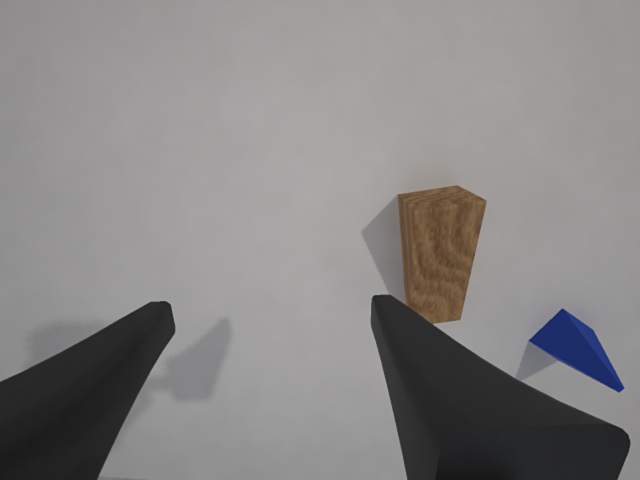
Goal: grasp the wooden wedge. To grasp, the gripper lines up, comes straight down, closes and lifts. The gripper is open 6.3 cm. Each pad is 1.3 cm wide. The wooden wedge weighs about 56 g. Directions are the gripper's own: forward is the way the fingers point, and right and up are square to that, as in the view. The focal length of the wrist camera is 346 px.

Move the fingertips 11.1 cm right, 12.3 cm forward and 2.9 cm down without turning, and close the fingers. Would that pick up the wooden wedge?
No.
